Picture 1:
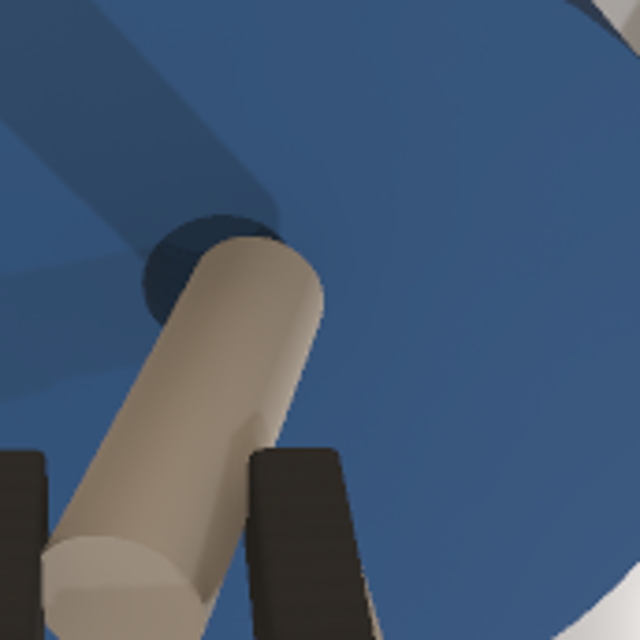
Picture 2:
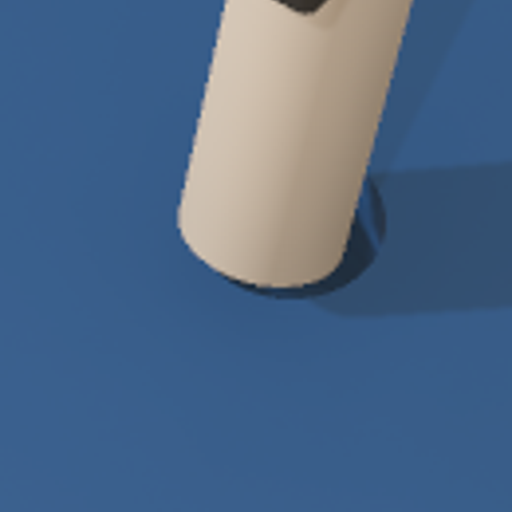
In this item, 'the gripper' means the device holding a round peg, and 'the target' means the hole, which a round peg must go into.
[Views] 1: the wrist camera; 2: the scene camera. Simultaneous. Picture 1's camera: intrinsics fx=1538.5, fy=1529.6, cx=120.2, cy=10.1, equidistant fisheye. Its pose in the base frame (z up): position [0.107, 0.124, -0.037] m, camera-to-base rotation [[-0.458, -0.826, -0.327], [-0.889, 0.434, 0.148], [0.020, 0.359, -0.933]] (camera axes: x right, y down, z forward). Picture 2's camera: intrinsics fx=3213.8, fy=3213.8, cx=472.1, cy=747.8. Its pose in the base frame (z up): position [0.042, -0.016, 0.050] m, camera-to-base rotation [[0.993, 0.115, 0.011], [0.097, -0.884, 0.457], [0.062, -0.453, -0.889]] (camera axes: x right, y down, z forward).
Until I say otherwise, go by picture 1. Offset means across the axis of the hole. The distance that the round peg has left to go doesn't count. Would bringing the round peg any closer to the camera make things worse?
No
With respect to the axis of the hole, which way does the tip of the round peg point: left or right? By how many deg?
18° right
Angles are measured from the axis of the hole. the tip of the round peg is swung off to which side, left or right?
right
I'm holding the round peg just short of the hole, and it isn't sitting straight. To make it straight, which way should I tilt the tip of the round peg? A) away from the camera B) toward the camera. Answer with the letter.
B
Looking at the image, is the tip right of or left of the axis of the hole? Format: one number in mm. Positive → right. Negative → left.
4
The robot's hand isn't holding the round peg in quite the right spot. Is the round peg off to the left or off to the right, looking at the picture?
It's off to the right.
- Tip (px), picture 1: (257, 295)
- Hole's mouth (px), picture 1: (219, 282)
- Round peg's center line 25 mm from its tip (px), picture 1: (198, 426)
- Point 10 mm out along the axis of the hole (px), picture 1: (227, 332)
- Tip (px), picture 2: (261, 230)
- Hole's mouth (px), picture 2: (289, 219)
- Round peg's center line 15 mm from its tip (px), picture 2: (296, 91)
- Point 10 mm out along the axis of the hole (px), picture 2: (291, 148)
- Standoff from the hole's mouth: 2 mm
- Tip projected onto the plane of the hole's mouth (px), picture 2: (261, 247)
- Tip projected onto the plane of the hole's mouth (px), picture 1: (255, 284)
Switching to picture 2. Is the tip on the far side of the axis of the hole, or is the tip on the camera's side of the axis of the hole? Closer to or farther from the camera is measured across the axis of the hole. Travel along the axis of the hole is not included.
Camera's side
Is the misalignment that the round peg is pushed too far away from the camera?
No
